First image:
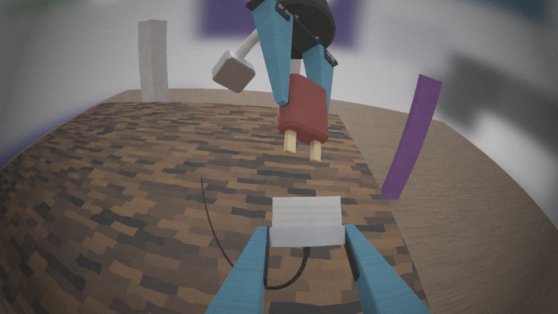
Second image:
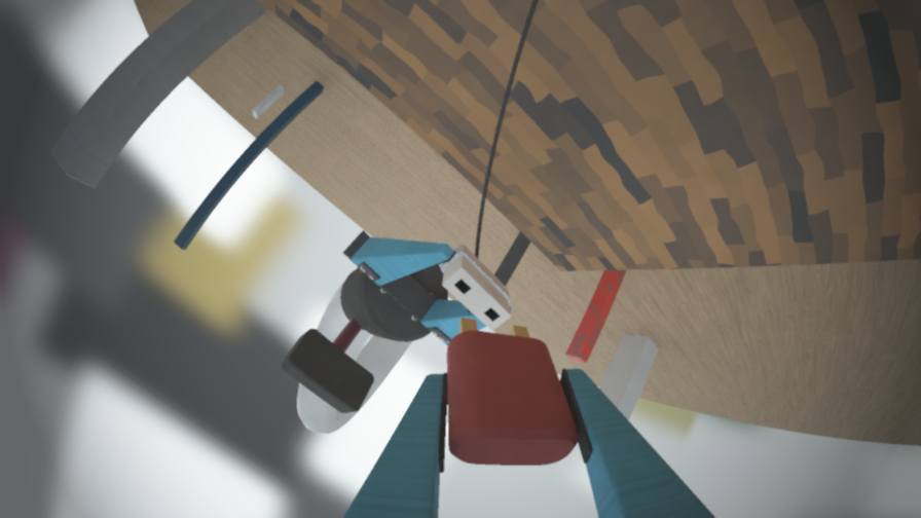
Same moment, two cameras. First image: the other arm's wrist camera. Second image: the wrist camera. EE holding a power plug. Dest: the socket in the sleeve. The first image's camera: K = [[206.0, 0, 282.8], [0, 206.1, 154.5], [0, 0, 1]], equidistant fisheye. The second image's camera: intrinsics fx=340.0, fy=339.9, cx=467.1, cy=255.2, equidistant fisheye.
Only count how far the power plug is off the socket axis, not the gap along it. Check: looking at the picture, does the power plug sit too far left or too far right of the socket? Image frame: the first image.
Too far left
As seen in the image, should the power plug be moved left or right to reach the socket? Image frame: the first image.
Right
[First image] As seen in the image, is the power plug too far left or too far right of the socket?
Too far left
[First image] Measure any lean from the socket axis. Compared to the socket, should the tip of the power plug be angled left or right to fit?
Right.
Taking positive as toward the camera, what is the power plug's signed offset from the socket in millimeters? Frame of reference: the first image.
-7.5 mm
